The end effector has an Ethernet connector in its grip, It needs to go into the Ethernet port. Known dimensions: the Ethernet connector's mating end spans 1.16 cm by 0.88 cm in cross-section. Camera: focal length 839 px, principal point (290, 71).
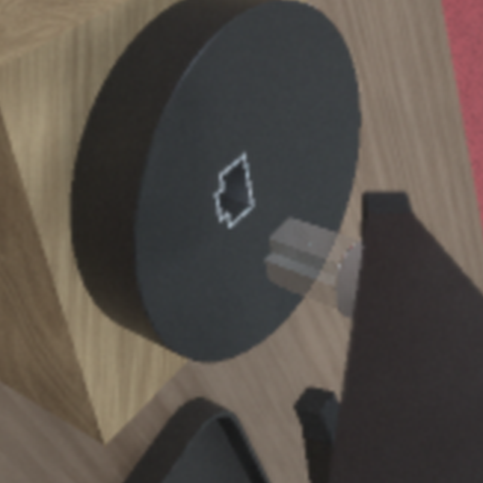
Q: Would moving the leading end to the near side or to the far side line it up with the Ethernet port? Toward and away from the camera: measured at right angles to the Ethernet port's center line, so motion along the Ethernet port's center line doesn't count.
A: far side
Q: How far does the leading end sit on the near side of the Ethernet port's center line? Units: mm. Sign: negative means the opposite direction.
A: 7.7
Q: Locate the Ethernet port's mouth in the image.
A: (236, 191)
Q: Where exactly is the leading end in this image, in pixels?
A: (283, 251)
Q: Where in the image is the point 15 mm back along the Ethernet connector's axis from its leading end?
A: (352, 276)
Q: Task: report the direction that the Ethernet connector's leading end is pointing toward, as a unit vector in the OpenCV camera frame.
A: [-0.81, -0.18, 0.55]
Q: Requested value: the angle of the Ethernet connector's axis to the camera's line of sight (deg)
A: 59°
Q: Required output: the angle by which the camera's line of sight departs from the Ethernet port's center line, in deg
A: 55°
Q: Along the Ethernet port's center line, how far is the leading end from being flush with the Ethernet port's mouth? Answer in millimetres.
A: 19.7 mm
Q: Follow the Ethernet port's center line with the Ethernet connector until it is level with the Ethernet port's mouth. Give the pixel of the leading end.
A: (202, 221)
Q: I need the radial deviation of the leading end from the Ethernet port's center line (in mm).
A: 11.2 mm
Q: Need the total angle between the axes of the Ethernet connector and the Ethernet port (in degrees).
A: 0°
